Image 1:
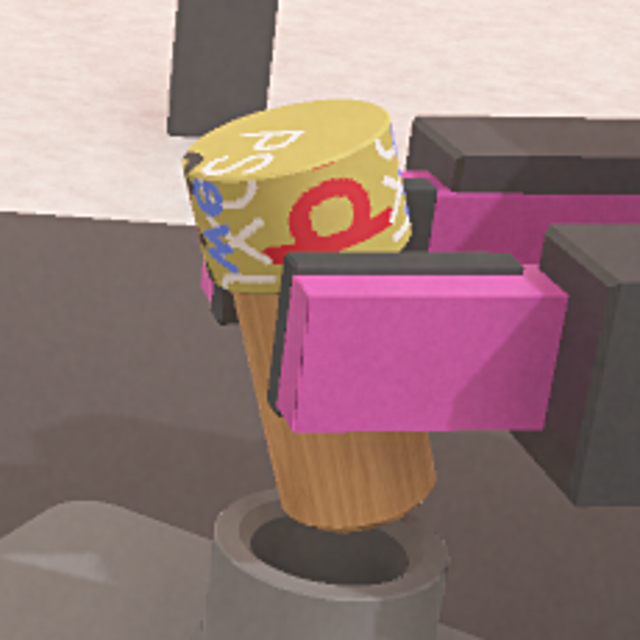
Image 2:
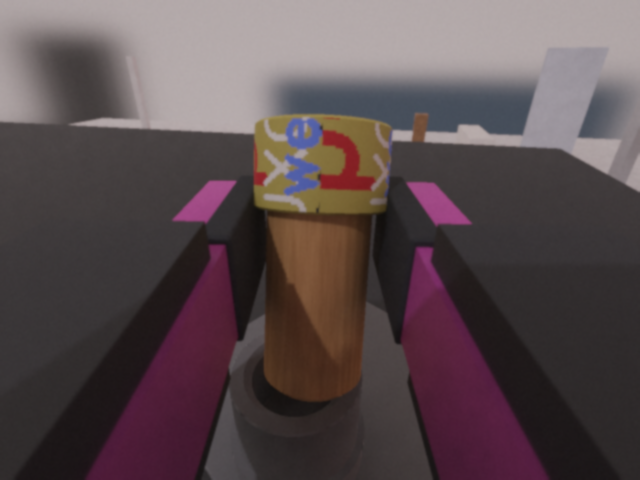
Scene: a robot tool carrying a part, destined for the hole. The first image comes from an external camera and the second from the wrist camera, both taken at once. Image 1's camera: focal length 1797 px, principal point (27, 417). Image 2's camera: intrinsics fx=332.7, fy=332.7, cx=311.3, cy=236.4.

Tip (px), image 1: (359, 498)
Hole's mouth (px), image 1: (330, 539)
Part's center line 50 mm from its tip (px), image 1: (295, 190)
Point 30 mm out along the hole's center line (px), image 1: (357, 353)
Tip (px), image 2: (312, 375)
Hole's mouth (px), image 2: (296, 370)
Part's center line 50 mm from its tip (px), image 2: (321, 165)
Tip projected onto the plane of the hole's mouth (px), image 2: (312, 388)
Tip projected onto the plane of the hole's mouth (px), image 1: (355, 524)
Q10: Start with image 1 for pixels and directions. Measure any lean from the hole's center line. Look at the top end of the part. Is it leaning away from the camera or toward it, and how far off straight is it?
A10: Toward the camera, 4.7 degrees
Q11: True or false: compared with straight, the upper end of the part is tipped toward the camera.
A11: True
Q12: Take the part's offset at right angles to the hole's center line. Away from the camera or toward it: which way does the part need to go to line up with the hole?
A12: toward
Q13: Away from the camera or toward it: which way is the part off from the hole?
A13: away
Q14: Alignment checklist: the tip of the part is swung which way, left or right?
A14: right
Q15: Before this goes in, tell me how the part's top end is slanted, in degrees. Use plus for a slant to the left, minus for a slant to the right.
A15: +17.3°
